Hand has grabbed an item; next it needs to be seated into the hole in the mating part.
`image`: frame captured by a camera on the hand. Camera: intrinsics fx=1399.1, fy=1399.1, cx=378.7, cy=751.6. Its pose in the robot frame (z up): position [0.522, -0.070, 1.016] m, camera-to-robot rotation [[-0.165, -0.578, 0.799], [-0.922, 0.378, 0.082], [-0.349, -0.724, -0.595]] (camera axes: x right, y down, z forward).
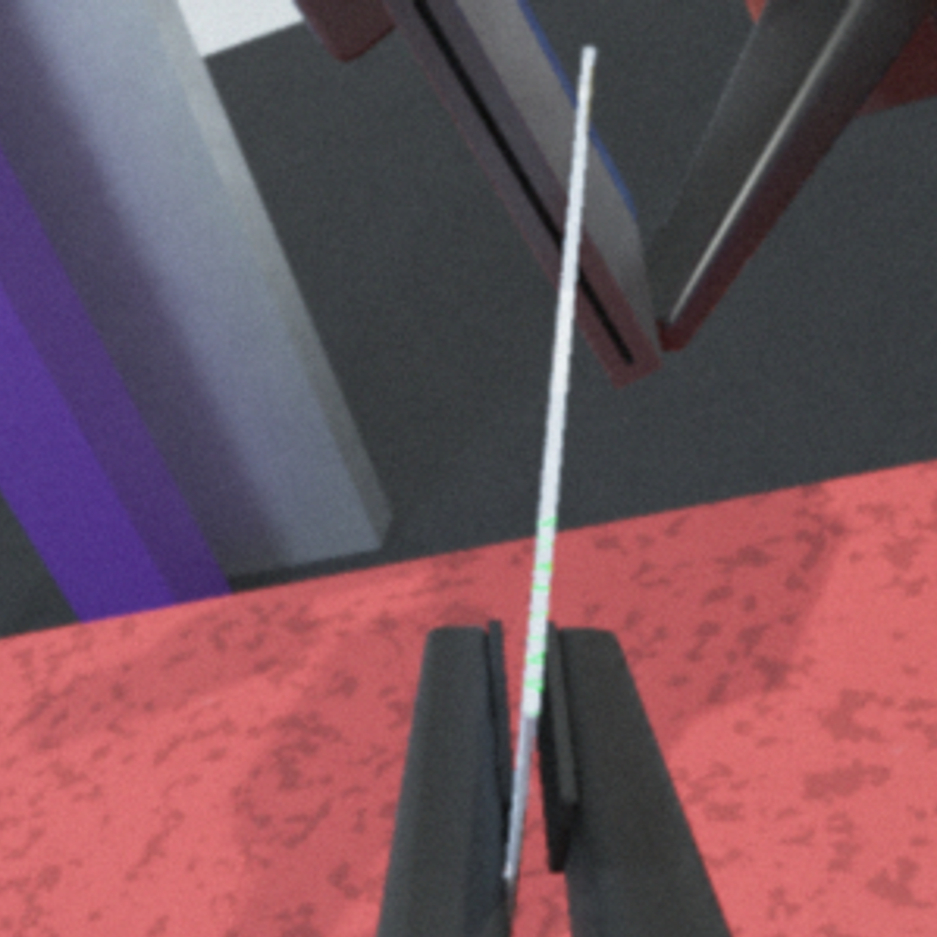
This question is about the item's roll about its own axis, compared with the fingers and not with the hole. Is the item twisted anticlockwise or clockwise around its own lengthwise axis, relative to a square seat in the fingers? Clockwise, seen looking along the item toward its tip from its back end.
Anticlockwise

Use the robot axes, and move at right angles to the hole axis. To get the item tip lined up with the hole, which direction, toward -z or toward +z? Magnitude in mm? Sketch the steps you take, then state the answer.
Move to the right ≈ -3.1 mm, along [-0.23, -0.96, -0.18]
Move away from the viewer ≈ -7.8 mm, along [0.18, 0.14, -0.97]
z: -3.1 × -0.18 + -7.8 × -0.97 = 8.1 mm
Answer: +z, 8.1 mm

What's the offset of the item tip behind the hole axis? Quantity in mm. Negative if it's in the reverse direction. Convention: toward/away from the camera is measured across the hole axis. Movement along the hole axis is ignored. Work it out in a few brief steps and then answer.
Tip at (565, 288), hole at (528, 188)
Gap along the axis ≈ 9.1 mm
Pushed straight in, it lands at (561, 247)
Its miss has a component of 63.5 px away from the viewer
Scale that way ≈ 8.09 px/mm
Offset = 63.5 / 8.09 = 7.8 mm
Answer: +7.8

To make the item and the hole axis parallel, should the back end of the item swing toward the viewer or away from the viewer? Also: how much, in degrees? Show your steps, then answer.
Tip at (565, 288)
50 mm back along its center line: (537, 602)
If it were straight, that would be at (598, 580)
The difference has a component of 17.7 px away from the viewer
At about 8.19 px/mm, that's 17.7 / 8.19 = 2.2 mm
Its back end leans asin(2.2 / 50) = 3° that way, so its tip points toward the viewer
Answer: Toward, 3 degrees

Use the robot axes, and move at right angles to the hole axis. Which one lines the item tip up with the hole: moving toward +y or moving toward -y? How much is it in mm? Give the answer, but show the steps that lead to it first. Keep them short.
Move to the right ≈ -3.1 mm, along [-0.23, -0.96, -0.18]
Move away from the viewer ≈ -7.8 mm, along [0.18, 0.14, -0.97]
y: -3.1 × -0.96 + -7.8 × 0.14 = 1.9 mm
Answer: +y, 1.9 mm

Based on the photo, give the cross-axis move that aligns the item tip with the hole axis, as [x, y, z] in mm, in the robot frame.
[-0.7, 1.8, 8.2]

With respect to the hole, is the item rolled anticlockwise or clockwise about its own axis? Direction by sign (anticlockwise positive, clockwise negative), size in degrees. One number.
-32
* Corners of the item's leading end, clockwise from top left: (583, 61), (592, 62), (552, 463), (545, 463)
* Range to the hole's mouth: 17.3 cm
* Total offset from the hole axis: 8.4 mm
